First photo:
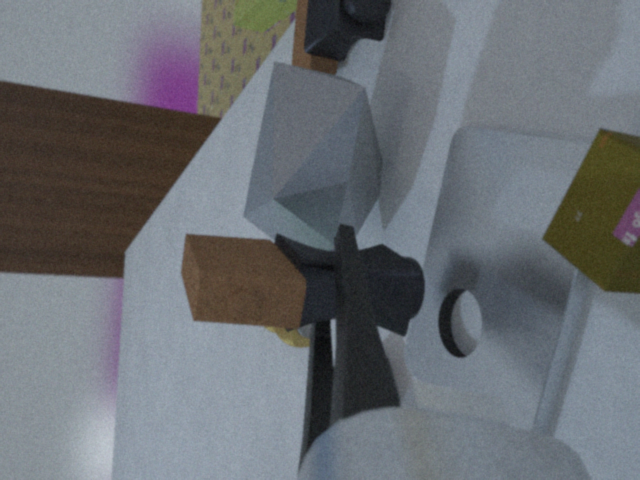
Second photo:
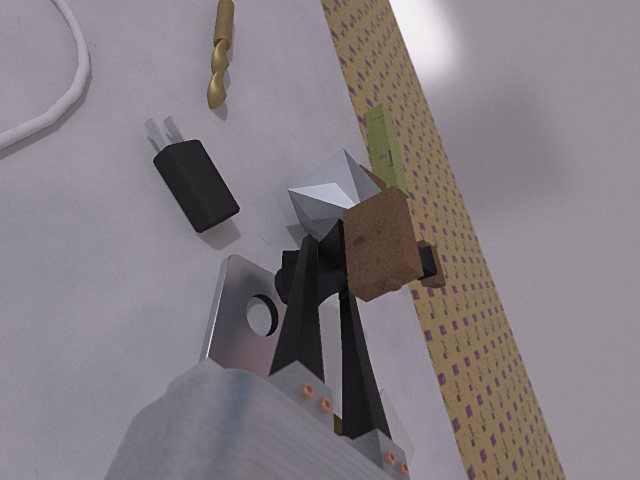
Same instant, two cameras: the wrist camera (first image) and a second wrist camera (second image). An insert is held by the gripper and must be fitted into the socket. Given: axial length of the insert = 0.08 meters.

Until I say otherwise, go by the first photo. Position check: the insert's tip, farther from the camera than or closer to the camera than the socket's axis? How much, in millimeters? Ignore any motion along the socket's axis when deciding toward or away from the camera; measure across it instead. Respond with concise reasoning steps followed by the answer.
The first photo: tip at (409, 288), socket at (458, 322)
The second photo: tip at (288, 287), socket at (263, 314)
Let g be the gap along the axis, d the offset away from the first photo's camera, and s the offset downward in the first photo
s ≈ -11.5 mm
In the first photo it looks 17.5 mm out along the axis: 0.79 g + 0.62 d + 0.02 s = 17.5
In the second photo it looks -10.5 mm across the axis (down is positive): -0.97 d - 0.25 s = -10.5
Solving: g = 11.6 mm, d = 13.8 mm
So: Farther, 13.8 mm
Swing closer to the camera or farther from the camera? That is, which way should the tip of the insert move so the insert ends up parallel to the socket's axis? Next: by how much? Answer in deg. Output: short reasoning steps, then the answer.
If it were straight, the insert would be seen about 57° from end-on
It's seen about 62° from end-on
Its tail end leans 62 - 57 = 5° farther from the camera, so its tip points closer to the camera
So: Farther, 5°
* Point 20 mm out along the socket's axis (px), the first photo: (410, 321)
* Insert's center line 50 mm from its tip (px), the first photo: (278, 279)
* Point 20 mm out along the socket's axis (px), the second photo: (288, 306)
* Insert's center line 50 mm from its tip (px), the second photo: (356, 253)
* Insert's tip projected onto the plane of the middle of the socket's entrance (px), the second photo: (274, 292)
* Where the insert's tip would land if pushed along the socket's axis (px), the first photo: (436, 290)
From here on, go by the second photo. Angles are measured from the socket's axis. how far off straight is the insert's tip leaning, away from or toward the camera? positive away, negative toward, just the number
-2°
